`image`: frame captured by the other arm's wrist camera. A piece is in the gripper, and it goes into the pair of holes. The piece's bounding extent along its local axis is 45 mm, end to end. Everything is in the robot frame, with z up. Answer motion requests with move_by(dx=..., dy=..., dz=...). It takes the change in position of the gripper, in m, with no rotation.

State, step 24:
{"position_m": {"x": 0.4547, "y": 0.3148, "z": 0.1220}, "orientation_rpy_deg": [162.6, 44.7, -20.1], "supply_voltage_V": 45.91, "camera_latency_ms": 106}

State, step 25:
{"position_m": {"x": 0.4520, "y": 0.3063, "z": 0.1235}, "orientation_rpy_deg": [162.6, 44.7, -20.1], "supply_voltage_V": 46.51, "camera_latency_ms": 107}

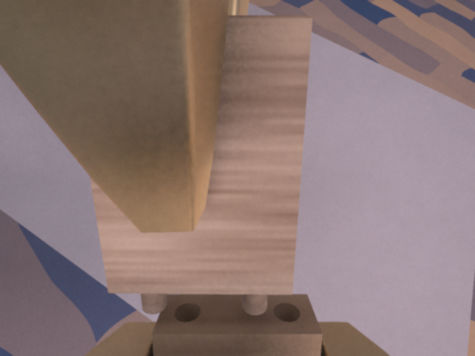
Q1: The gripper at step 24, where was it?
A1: {"x": 0.4547, "y": 0.3148, "z": 0.1220}
